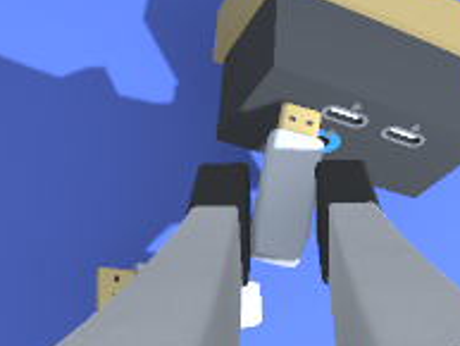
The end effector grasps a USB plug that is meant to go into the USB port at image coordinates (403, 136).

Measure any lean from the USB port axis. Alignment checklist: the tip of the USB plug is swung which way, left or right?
right
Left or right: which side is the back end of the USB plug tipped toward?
Left
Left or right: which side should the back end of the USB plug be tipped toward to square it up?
Right
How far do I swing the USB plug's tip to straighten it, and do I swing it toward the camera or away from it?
5.7°, away from the camera
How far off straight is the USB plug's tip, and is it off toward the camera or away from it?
5.7°, toward the camera
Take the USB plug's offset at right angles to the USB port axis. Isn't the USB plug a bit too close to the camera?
Yes
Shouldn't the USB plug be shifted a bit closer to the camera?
No
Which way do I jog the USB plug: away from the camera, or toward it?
away
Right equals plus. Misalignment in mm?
-21 mm
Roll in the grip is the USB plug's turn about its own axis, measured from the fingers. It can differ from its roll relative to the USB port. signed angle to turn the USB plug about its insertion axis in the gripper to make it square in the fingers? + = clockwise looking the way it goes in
-14.8°
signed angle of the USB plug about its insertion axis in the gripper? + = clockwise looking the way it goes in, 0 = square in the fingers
+14.8°
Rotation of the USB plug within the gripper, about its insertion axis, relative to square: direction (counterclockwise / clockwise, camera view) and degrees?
clockwise, 14.8°
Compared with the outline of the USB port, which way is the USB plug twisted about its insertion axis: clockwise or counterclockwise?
It's twisted counterclockwise.
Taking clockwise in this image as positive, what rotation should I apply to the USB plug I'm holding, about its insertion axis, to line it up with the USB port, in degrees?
+12.2°
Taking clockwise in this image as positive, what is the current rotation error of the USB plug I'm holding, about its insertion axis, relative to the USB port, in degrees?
-12.2°
